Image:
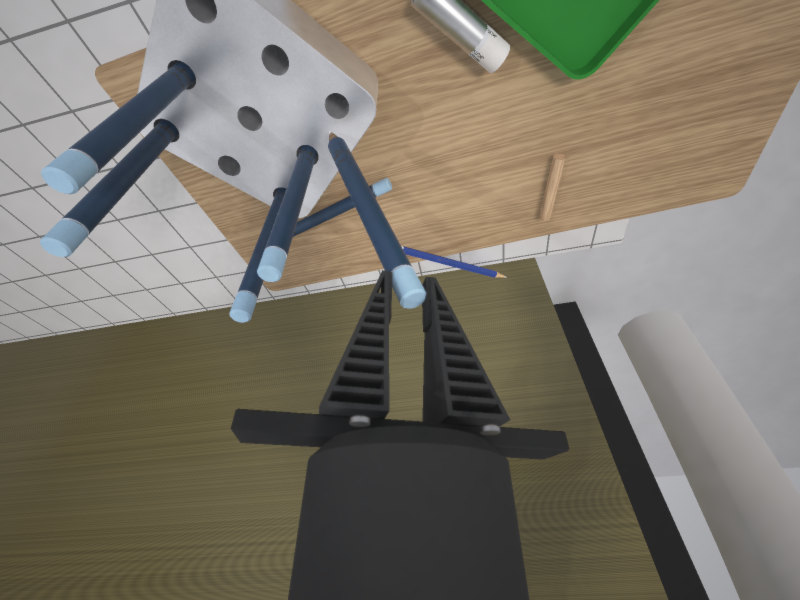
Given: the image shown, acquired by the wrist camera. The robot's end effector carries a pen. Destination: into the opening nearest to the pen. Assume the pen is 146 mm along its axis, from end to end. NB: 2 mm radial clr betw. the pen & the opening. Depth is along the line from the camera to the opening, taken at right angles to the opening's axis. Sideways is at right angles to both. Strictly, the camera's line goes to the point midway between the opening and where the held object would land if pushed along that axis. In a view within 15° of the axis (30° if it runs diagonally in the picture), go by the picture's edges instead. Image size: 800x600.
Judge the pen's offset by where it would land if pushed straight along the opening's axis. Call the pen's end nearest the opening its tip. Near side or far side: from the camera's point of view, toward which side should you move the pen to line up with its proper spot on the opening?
Near side
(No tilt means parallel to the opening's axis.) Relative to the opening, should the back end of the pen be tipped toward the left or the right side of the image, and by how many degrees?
Toward the left side, 18.2 degrees
